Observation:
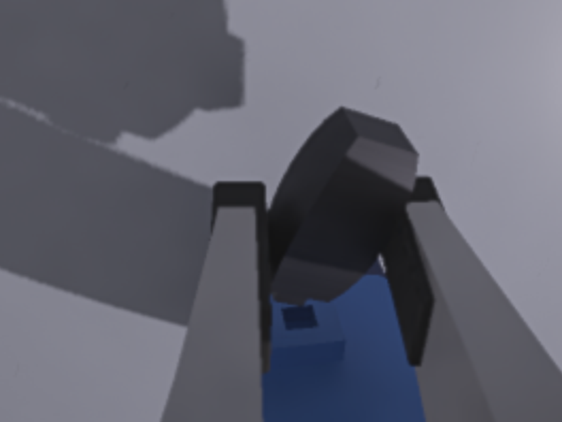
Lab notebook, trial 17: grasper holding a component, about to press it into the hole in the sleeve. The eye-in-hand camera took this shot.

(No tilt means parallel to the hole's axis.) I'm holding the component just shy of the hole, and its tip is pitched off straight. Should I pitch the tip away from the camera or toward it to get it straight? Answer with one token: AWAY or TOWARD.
AWAY

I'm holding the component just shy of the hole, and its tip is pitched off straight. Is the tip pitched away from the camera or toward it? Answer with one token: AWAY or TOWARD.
TOWARD

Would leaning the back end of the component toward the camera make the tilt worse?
No

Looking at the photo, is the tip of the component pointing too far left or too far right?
It's pointing too far left.

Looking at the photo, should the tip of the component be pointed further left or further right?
It should be pointed further right.

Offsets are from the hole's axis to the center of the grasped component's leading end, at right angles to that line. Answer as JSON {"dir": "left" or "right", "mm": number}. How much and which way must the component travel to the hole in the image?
{"dir": "right", "mm": 3.7}

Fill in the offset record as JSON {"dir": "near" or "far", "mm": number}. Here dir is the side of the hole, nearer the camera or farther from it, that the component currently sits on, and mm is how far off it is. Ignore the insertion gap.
{"dir": "near", "mm": 2.7}

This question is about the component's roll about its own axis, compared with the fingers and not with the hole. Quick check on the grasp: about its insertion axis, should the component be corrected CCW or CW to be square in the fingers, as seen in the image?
CW

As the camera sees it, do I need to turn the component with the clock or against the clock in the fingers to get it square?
with
